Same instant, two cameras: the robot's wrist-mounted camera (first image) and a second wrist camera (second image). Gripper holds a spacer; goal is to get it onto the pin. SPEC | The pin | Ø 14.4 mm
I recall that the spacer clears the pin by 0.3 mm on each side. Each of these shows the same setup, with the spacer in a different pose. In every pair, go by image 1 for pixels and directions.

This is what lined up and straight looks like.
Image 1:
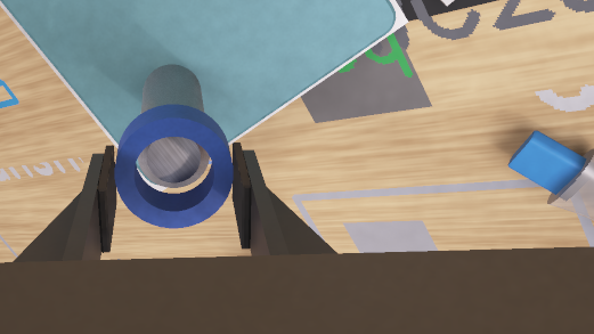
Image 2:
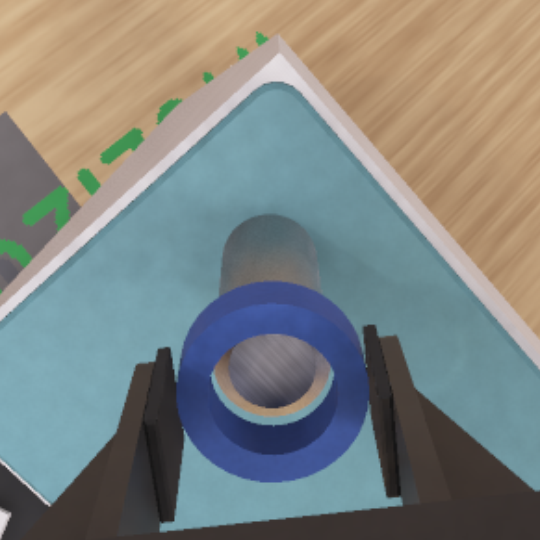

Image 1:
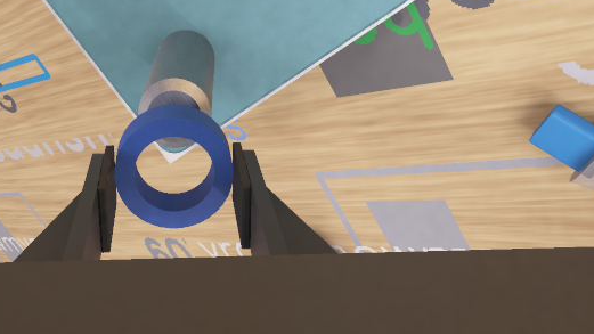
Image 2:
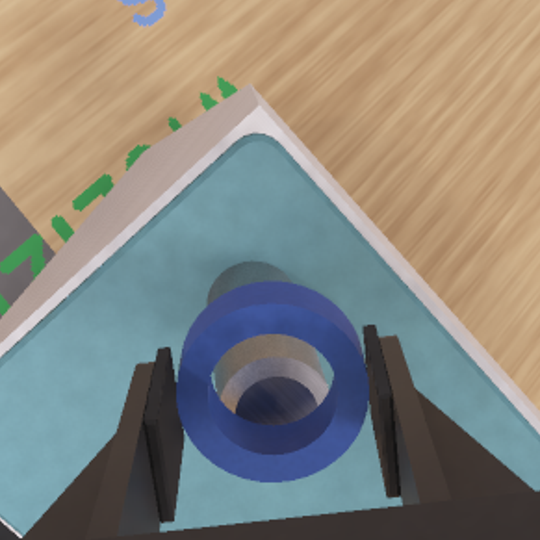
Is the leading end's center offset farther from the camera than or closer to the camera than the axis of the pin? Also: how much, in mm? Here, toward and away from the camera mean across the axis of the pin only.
farther, 7.4 mm
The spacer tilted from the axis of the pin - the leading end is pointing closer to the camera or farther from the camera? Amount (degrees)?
farther, 1 degree
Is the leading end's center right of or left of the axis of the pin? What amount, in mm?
right, 1.4 mm
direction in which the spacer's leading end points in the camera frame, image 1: [-0.04, -0.41, 0.91]

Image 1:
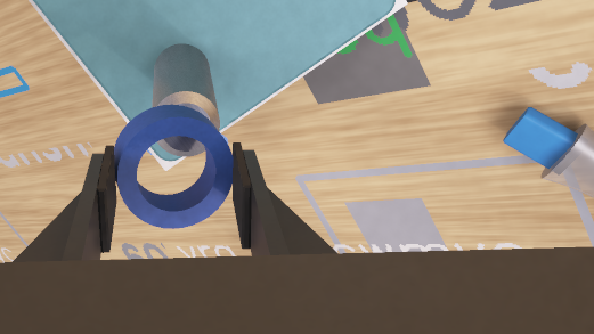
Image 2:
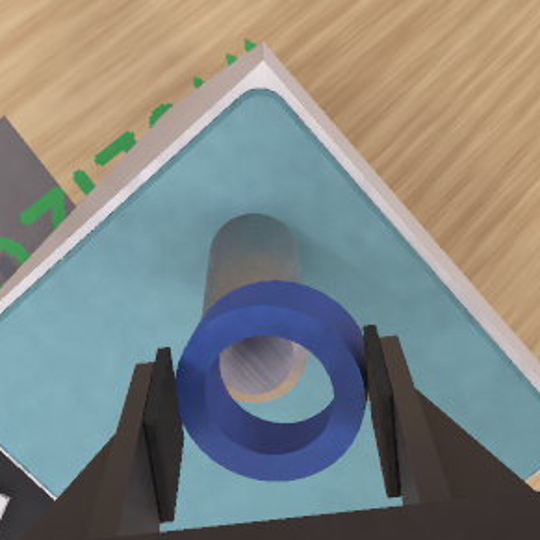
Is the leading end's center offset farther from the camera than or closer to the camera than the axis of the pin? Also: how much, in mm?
farther, 2.5 mm
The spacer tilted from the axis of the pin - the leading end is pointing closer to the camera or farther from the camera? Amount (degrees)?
farther, 1 degree
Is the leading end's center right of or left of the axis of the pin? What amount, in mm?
left, 3.7 mm
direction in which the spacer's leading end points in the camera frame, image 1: [-0.21, -0.38, 0.90]

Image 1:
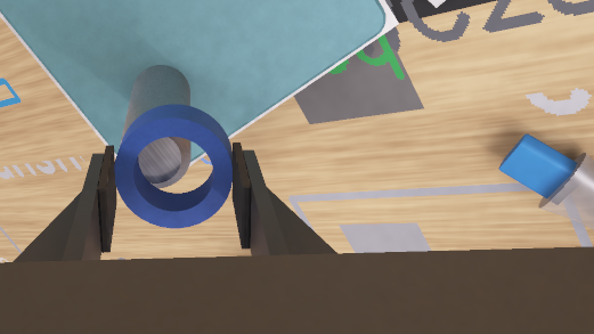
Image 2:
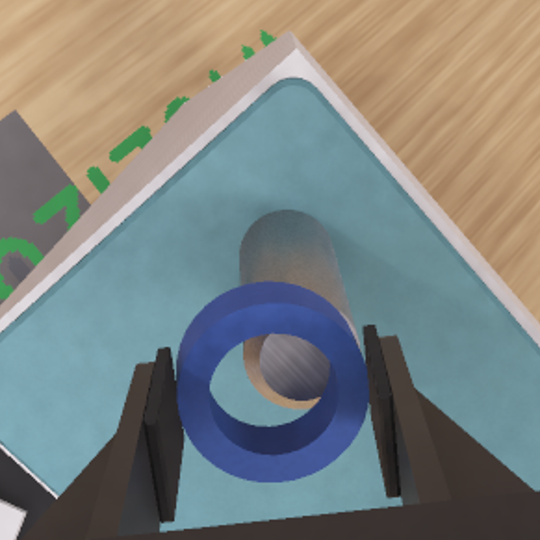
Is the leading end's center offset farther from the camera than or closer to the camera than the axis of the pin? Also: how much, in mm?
closer, 0.7 mm
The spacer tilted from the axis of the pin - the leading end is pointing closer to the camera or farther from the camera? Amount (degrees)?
0 degrees
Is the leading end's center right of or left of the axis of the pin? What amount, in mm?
right, 4.3 mm
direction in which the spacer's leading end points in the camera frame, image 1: [0.03, -0.41, 0.91]

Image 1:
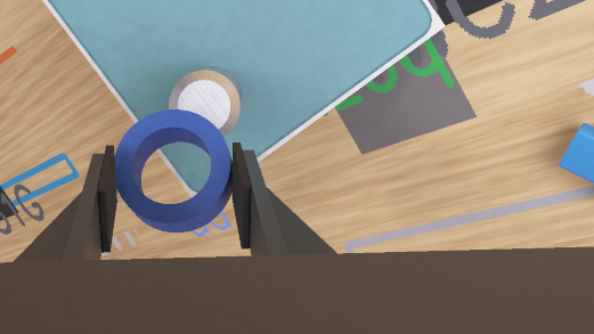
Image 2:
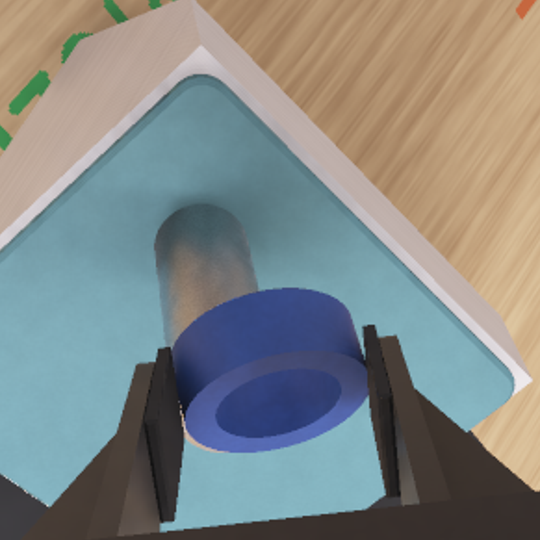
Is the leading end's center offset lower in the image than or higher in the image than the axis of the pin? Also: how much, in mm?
lower, 13.7 mm
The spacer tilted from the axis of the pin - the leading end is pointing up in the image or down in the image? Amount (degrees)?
down, 25 degrees
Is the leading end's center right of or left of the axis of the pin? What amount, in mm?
left, 4.8 mm
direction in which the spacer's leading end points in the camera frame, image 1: [0.13, 0.25, 0.96]

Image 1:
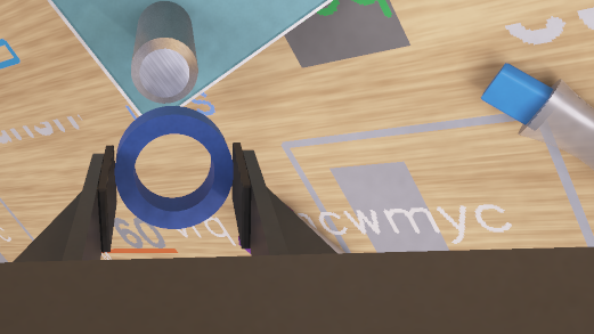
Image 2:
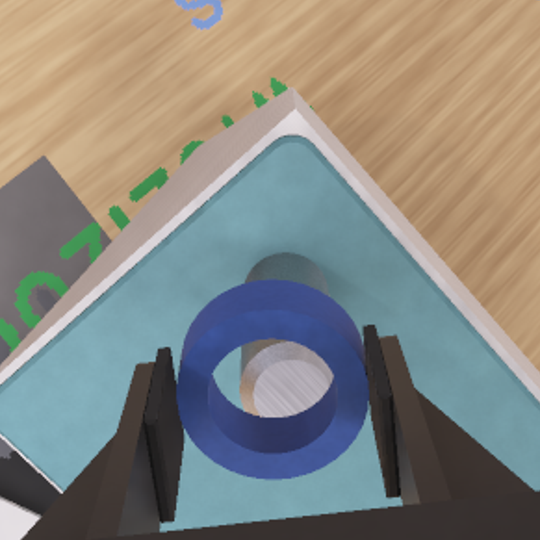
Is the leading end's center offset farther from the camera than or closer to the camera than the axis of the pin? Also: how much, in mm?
farther, 12.4 mm
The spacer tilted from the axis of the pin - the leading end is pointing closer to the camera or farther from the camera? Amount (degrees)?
farther, 6 degrees
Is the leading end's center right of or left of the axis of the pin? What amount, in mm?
right, 1.5 mm
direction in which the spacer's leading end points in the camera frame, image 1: [-0.07, -0.31, 0.95]
